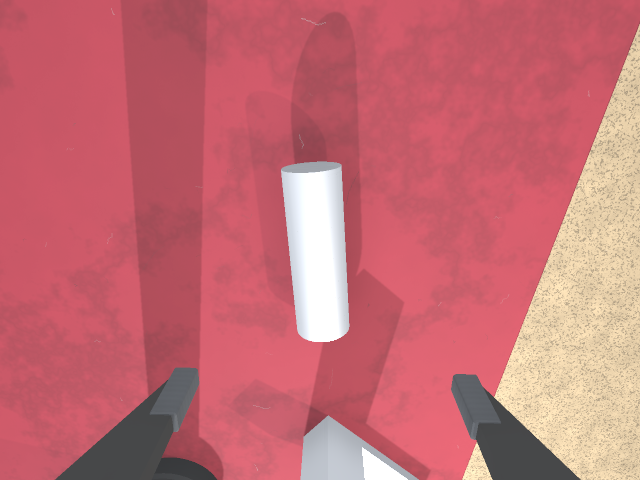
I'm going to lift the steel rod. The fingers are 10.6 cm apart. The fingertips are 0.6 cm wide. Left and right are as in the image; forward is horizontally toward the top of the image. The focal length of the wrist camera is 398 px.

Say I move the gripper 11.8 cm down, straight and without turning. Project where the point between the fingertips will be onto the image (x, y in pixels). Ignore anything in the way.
(326, 264)

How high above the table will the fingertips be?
2.9 cm

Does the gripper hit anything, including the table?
No

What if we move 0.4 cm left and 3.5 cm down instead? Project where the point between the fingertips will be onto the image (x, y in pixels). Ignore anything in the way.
(317, 331)

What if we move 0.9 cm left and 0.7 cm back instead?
(303, 392)
